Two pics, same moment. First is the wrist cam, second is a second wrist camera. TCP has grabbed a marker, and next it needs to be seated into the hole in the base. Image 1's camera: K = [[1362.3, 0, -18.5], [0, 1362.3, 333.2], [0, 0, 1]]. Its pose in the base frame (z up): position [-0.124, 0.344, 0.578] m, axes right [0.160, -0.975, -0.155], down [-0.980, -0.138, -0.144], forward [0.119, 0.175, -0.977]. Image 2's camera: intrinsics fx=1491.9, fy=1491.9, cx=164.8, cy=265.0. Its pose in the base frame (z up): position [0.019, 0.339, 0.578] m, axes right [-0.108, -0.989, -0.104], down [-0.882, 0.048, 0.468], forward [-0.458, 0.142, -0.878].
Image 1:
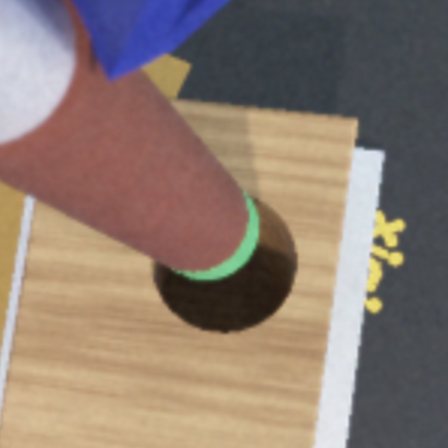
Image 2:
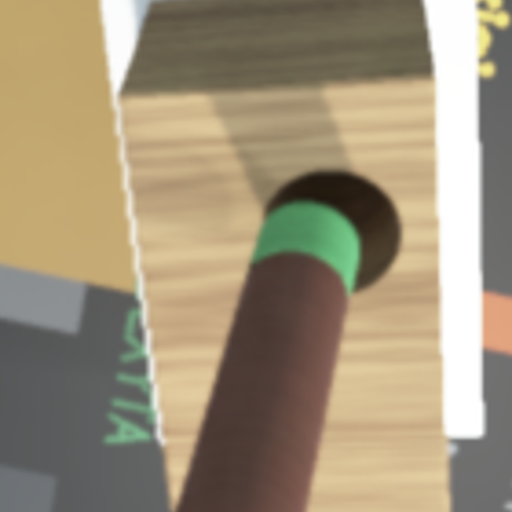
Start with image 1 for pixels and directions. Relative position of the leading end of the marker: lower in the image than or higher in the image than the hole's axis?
Higher
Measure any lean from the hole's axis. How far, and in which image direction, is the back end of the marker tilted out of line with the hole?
9° to the left
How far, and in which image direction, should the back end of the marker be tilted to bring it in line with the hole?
9° to the right
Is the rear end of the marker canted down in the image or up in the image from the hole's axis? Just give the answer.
Down
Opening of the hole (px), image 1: [223, 261]
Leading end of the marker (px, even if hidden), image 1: [207, 229]
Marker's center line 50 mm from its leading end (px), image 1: [143, 178]
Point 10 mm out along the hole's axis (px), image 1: [225, 248]
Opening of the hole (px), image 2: [330, 234]
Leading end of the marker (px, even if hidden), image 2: [308, 241]
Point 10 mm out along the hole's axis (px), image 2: [329, 265]
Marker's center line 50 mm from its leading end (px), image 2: [250, 475]
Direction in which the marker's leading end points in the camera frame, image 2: [0.22, -0.58, 0.79]
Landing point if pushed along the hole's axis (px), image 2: [309, 218]
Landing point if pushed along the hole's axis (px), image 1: [207, 240]
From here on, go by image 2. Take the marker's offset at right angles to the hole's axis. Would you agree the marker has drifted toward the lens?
Yes
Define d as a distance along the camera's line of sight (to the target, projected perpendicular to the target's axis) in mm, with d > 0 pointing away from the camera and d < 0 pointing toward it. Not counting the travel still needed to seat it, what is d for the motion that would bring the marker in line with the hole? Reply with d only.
3
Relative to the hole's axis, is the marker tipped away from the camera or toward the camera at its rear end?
Away
